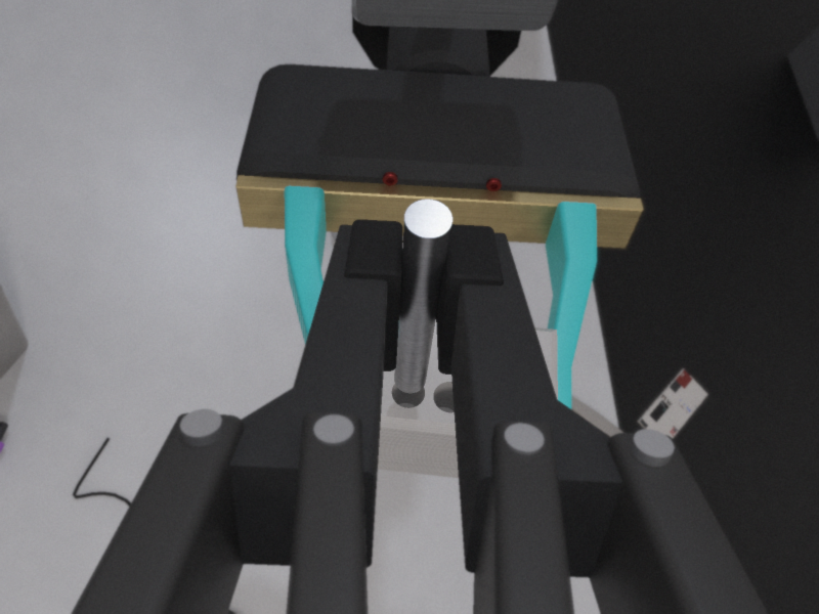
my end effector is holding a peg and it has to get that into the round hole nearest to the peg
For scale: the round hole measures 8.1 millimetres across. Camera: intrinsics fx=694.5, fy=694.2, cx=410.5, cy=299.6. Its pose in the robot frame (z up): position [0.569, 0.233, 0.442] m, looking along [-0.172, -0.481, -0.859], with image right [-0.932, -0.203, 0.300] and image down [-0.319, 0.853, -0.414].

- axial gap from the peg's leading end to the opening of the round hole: 8.2 mm
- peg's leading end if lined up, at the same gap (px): [410, 378]
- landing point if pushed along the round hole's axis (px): [408, 392]
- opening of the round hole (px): [408, 392]
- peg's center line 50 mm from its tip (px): [423, 256]
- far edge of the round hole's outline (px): [410, 377]
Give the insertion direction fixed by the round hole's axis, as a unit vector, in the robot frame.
[-0.27, 0.03, -0.96]
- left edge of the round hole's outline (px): [391, 390]
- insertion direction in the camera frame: [-0.05, 0.51, 0.86]
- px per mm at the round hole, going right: 4.1
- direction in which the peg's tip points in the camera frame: [-0.05, 0.51, 0.86]
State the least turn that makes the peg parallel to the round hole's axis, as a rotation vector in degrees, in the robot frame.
[0, 0, 0]
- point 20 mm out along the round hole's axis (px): [412, 356]
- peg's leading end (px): [410, 378]
